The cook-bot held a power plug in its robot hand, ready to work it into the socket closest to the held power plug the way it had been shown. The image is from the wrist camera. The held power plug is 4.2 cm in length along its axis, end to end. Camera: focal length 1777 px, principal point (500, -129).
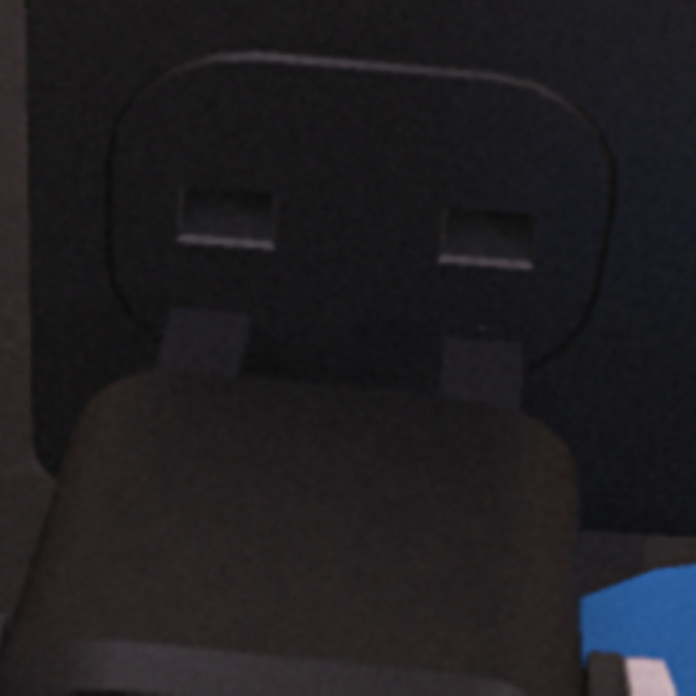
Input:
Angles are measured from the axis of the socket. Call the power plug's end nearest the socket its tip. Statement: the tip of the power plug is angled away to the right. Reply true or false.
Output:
true
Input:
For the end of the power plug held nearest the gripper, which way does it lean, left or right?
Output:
left
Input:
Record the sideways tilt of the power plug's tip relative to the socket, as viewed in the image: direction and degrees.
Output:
Right, 2°
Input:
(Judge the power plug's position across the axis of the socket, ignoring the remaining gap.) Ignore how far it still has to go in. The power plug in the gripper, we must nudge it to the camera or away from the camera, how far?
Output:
To the camera, 5.3 mm.
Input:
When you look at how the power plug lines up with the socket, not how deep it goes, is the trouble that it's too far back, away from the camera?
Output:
Yes
